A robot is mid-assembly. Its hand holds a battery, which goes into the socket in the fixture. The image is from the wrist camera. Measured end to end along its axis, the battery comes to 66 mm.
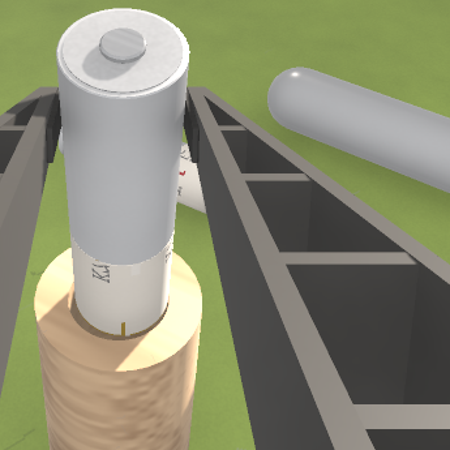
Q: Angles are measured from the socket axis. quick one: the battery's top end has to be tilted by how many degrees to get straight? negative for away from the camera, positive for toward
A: -9°

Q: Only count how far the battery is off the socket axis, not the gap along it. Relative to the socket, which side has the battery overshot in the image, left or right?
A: Right
